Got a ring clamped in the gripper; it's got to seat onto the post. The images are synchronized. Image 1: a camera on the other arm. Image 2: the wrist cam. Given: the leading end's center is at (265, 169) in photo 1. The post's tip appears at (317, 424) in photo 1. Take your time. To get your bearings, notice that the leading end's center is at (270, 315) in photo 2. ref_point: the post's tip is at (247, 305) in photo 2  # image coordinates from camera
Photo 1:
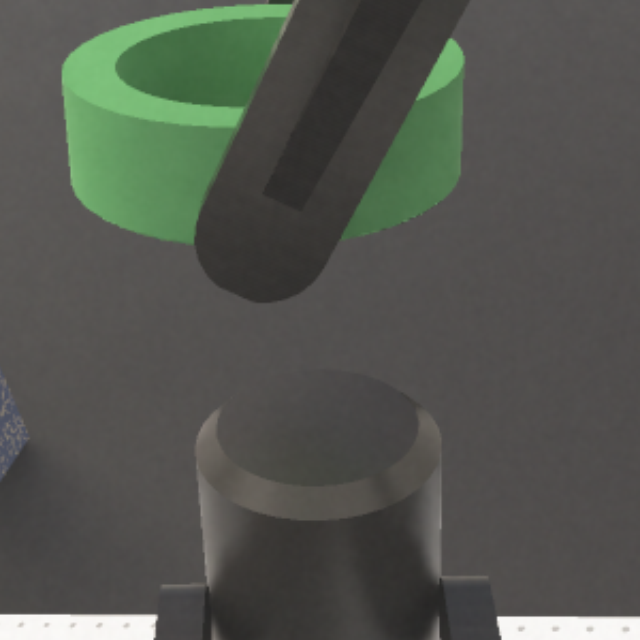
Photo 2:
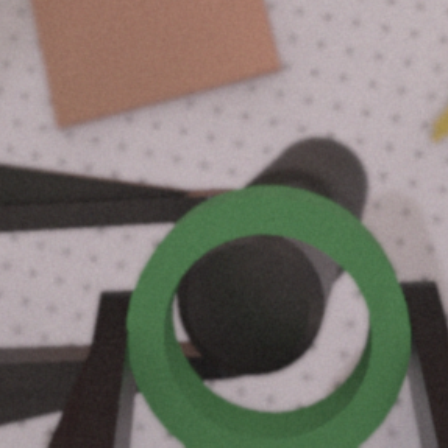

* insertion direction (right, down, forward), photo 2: [0.19, -0.02, 0.98]
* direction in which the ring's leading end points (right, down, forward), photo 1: [0.04, 0.90, 0.44]

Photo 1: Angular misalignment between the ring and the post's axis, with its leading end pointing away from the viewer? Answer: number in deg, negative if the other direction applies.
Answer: -4.0

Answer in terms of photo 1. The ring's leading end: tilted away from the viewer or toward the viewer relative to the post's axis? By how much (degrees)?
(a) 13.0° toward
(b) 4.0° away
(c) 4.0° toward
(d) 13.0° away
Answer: c
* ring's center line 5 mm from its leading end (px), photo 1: (263, 113)
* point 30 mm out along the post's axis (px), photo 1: (304, 109)
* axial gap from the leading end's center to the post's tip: 22.1 mm
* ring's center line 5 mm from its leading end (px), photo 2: (268, 326)
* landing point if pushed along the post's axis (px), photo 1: (277, 387)
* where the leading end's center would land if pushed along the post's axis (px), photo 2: (287, 279)
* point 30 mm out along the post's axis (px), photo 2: (213, 362)

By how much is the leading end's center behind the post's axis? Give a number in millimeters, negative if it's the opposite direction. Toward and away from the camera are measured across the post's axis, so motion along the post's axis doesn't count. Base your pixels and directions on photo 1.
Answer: 6.1

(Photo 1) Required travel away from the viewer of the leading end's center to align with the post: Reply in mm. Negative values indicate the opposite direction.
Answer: -6.1

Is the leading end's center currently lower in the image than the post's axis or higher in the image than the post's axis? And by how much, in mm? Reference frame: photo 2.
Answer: 4.0 mm higher

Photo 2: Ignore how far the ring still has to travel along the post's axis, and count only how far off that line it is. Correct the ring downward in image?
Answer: Yes
